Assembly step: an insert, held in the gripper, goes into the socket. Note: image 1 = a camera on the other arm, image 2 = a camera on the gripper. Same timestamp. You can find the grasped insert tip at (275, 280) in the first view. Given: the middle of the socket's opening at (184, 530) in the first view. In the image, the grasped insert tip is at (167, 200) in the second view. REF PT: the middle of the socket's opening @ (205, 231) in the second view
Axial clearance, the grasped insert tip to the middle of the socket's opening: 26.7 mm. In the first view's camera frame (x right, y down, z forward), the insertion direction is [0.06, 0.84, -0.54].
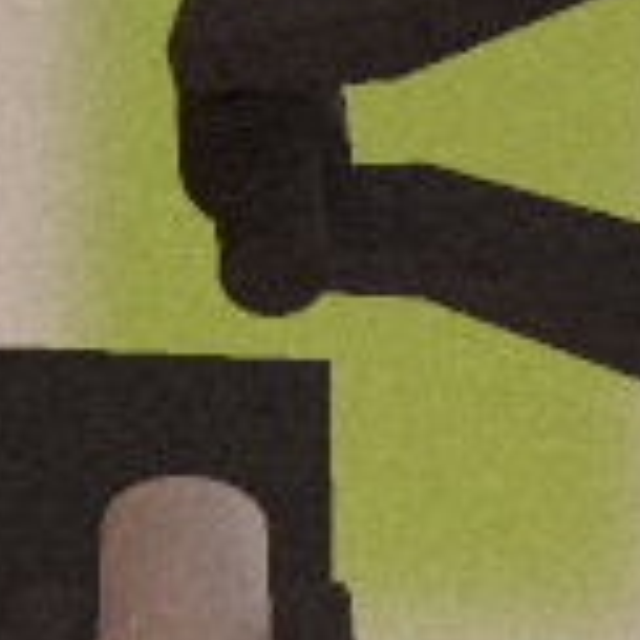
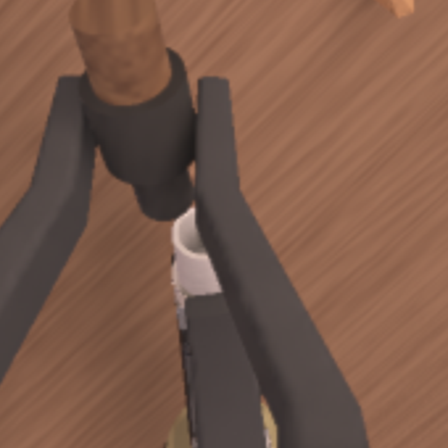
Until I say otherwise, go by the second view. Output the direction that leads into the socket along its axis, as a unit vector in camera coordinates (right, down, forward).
[0.05, 0.69, 0.72]
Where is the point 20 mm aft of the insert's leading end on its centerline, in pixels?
(147, 133)
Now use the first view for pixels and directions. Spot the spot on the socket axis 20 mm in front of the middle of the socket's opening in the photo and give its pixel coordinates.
(184, 384)
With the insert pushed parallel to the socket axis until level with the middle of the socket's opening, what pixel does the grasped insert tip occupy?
(284, 473)
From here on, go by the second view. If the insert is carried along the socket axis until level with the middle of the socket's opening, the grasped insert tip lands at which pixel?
(177, 271)
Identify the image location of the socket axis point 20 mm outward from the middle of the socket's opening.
(200, 178)
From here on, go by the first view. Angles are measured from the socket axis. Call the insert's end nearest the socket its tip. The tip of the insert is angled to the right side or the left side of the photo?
It is angled to the right side.
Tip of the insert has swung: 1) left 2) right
2
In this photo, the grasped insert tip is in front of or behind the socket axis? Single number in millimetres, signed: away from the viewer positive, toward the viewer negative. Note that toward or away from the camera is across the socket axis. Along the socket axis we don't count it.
-8.3
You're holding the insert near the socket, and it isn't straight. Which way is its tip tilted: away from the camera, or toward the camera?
away
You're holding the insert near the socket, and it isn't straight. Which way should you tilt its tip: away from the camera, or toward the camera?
toward
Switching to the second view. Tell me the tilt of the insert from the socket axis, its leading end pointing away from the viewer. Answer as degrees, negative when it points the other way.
-1
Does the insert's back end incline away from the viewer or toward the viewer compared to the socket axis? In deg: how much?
1° away
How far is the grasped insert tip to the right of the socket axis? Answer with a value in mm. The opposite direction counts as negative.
-7.7
